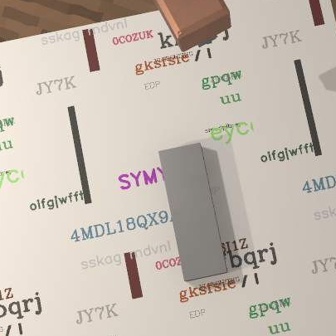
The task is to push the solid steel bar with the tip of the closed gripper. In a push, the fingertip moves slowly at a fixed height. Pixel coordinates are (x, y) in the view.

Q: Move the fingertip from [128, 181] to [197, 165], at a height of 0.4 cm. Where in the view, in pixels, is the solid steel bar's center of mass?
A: [193, 212]

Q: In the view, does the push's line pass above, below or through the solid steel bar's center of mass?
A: Above it

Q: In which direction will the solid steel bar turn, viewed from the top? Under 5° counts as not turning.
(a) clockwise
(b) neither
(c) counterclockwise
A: a
